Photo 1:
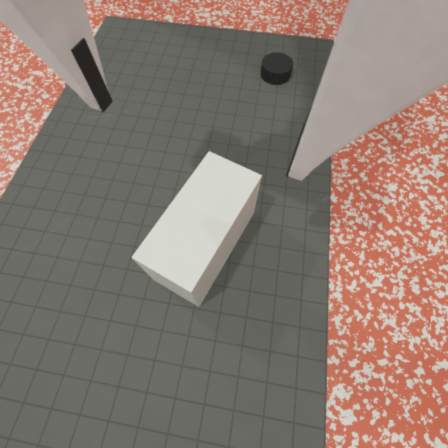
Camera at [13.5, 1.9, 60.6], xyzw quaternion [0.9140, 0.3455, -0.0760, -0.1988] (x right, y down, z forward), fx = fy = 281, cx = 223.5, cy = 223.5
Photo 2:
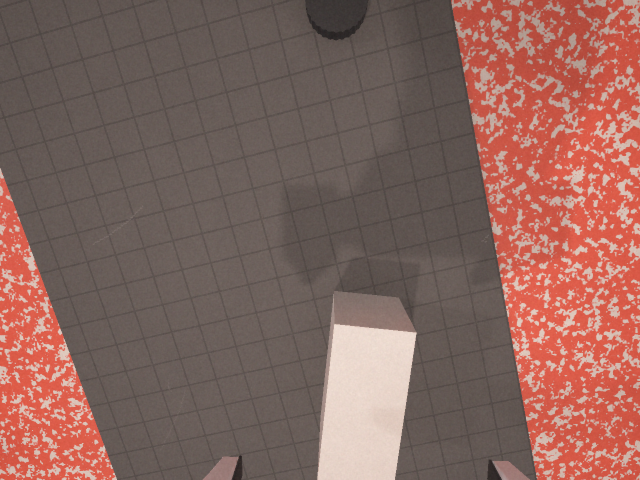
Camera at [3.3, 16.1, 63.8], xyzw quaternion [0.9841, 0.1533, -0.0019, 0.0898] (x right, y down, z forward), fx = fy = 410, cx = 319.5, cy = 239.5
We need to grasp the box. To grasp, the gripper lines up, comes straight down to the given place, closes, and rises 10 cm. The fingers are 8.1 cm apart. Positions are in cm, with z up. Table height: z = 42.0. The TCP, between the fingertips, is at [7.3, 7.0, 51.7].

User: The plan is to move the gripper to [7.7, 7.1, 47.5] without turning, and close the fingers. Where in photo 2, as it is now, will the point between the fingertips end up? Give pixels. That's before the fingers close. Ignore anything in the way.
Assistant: [367, 398]

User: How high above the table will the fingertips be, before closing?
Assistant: 5.5 cm

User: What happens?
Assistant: The fingers miss it, and close on air.

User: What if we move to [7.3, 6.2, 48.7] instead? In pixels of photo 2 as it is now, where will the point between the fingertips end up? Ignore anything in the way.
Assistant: [352, 429]
